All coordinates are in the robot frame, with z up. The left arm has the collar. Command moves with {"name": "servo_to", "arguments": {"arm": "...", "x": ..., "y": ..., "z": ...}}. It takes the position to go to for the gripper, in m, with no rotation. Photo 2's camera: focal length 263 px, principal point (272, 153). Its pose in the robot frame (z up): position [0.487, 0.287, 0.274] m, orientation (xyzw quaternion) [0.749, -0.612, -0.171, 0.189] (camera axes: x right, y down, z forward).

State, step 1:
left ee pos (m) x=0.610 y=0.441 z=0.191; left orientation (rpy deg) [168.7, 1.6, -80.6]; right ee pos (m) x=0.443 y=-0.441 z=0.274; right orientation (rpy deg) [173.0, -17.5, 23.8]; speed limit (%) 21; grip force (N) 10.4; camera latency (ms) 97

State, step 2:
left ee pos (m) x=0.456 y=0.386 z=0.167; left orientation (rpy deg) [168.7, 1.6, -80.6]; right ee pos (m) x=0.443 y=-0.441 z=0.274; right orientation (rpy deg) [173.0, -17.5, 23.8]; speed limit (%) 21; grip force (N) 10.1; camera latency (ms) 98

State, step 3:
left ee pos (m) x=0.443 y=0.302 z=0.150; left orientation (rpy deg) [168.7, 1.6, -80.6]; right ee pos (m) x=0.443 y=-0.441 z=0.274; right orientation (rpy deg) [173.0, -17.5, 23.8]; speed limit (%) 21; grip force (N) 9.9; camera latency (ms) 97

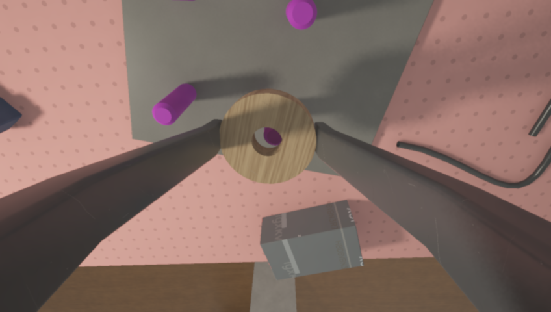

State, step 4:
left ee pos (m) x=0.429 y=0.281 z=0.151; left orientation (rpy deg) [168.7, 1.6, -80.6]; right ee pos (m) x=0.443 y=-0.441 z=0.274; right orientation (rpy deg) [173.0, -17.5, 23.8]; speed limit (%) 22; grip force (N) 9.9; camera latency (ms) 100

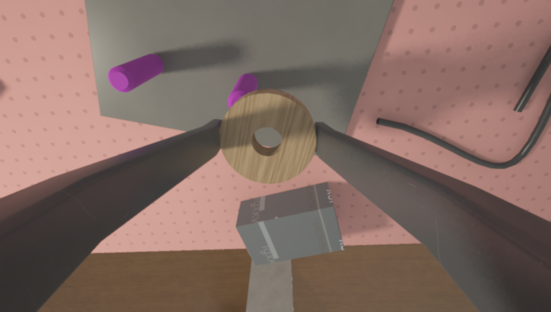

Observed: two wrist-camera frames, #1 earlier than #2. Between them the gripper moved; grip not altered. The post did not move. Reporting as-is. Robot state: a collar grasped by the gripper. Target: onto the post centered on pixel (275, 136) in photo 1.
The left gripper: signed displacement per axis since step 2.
x=-0.027 y=-0.105 z=-0.016
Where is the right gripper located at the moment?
x=0.443 y=-0.441 z=0.274
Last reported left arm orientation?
[168.7, 1.6, -80.6]
